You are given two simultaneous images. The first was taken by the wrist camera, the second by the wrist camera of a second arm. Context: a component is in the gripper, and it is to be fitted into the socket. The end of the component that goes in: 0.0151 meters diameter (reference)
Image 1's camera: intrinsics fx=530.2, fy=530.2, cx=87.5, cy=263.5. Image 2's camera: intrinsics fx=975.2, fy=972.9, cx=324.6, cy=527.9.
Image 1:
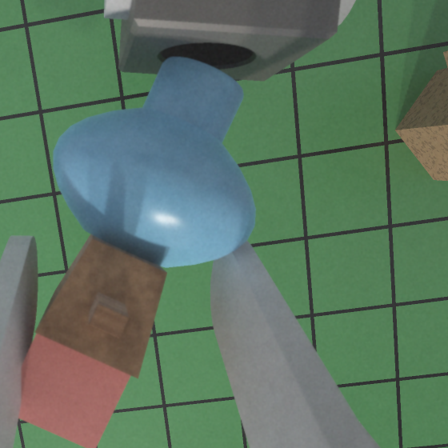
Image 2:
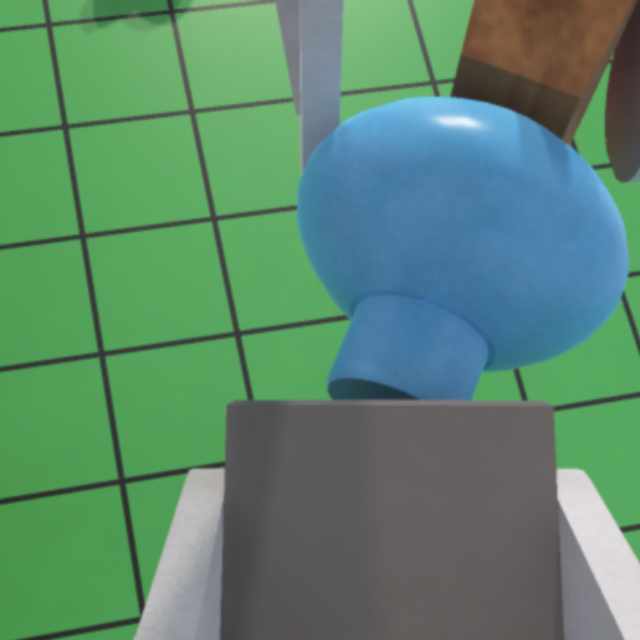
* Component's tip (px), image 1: (204, 77)
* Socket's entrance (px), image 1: (205, 57)
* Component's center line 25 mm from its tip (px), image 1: (142, 210)
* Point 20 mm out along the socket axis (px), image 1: (196, 175)
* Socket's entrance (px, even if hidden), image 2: (390, 442)
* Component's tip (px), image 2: (390, 412)
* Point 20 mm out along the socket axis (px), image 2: (388, 267)
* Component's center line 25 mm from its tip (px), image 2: (469, 213)
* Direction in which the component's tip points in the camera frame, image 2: [-0.37, 0.91, -0.20]
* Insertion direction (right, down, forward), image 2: [-0.01, 0.98, -0.21]
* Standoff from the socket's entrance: 3 mm
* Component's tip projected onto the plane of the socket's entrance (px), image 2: (390, 442)
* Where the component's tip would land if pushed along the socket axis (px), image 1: (205, 57)

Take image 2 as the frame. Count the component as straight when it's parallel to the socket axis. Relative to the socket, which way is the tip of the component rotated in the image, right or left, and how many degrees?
Left, 21.1 degrees

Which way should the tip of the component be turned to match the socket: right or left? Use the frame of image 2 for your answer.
Right

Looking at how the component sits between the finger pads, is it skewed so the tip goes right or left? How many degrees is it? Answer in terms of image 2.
23.4° left

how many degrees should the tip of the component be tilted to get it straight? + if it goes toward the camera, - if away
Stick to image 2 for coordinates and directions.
-2.3°

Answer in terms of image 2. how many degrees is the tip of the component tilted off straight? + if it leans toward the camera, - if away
+2.3°

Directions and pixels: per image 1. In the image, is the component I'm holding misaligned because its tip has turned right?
Yes
